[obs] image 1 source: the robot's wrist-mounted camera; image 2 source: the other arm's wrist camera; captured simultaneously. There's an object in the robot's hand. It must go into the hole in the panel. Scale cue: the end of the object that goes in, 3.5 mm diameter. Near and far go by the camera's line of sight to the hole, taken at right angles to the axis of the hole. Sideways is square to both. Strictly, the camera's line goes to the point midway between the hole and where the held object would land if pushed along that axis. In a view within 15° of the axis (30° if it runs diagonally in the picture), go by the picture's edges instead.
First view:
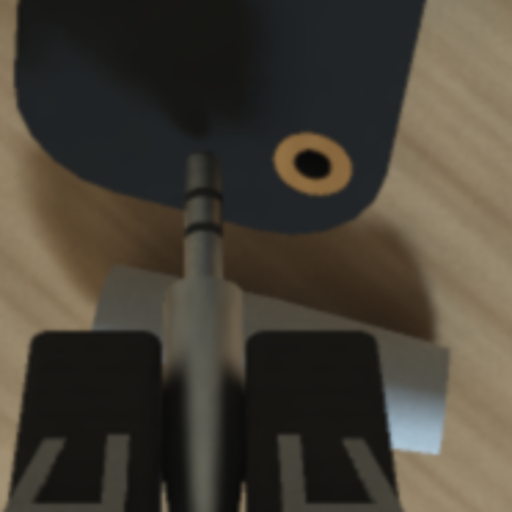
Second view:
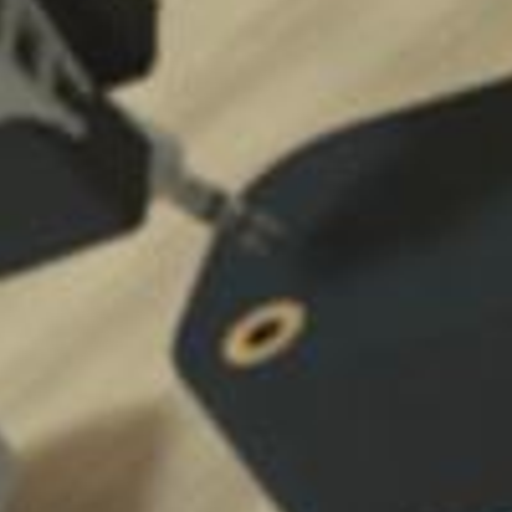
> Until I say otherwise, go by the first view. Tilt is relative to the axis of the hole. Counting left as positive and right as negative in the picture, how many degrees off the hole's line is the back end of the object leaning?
-16°
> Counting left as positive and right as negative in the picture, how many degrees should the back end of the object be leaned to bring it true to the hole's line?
16°
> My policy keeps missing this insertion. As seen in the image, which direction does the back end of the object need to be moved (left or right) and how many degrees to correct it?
Left, 16 degrees
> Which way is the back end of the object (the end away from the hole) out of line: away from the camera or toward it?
Away from the camera
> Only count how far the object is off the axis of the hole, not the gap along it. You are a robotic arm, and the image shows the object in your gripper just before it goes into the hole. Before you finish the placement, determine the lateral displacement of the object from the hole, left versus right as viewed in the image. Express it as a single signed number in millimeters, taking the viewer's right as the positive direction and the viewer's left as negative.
-10 mm
